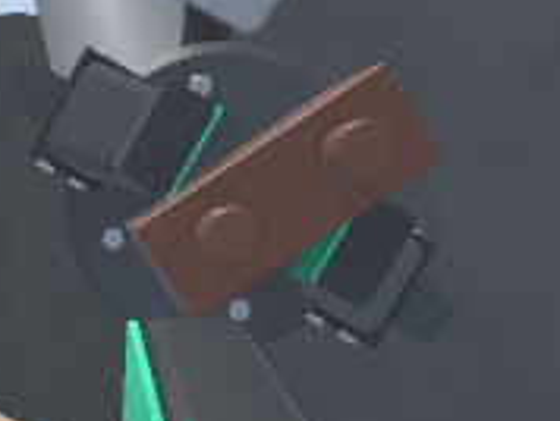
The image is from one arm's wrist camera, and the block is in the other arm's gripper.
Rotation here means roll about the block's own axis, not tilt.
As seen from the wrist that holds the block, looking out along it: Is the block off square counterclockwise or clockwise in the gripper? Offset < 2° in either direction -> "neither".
Counterclockwise
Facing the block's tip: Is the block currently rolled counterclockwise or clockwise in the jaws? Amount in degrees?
Clockwise, 27°
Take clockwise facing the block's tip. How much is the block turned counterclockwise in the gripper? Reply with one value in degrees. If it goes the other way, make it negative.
-27
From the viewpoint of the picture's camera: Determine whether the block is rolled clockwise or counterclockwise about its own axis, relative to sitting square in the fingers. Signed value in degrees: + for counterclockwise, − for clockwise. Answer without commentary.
-27
